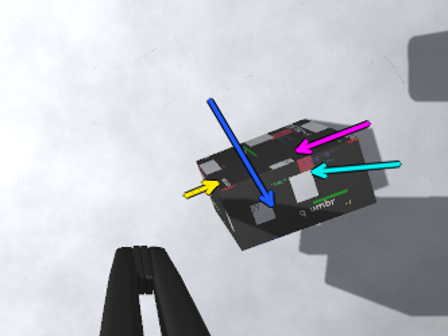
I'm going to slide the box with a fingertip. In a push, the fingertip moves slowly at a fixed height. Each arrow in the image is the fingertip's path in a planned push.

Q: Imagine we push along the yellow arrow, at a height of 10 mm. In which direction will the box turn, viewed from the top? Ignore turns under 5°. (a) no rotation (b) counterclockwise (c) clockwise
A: a
